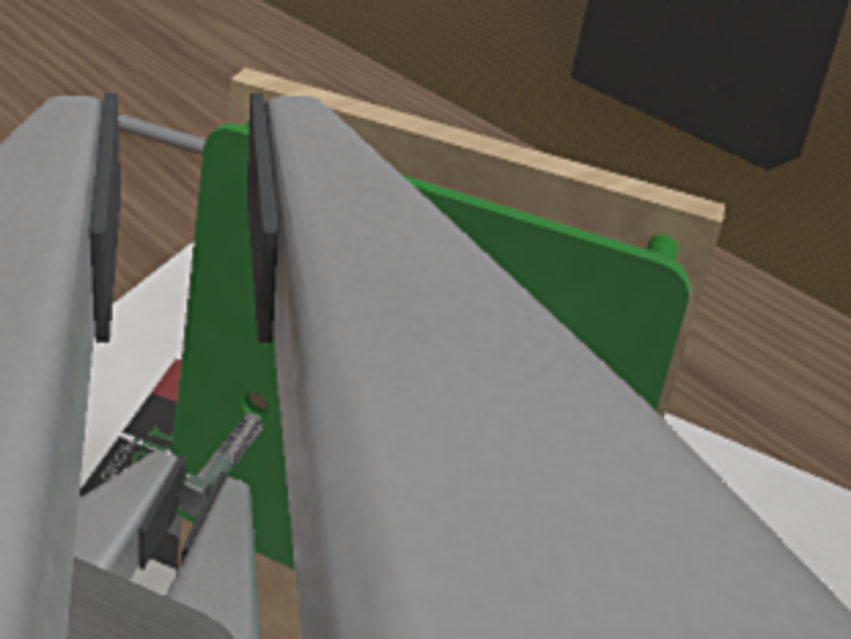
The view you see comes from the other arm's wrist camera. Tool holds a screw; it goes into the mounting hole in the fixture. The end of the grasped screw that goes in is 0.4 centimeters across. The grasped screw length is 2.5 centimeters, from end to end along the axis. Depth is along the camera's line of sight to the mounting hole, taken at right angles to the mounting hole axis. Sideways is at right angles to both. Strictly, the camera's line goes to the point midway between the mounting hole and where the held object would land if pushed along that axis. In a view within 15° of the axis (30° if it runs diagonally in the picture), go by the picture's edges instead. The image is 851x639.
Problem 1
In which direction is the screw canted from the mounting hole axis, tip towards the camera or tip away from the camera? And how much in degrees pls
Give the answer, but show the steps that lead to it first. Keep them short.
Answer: If it were straight, the screw would be seen about 44° from end-on
It's seen about 41° from end-on
Its rear end leans 44 - 41 = 3° towards the camera, so its tip points away from the camera
Answer: away, 3 deg
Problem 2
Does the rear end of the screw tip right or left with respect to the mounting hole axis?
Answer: left
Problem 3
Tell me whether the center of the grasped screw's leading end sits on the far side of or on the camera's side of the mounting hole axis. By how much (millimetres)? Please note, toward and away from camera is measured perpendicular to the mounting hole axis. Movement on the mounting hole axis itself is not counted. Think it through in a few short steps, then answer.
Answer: Tip at (253,422), mounting hole at (254,404)
Gap along the axis ≈ 12.4 mm
Pushed straight in, it lands at (278,386)
Its miss has a component of 29.3 px towards the camera
Scale that way ≈ 3.77 px/mm
Offset = 29.3 / 3.77 = 7.8 mm
Answer: camera's side, 7.8 mm
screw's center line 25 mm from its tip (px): (191,500)
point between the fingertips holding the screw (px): (202,483)
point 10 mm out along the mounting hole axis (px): (233,434)
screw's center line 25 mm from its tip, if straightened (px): (194,508)
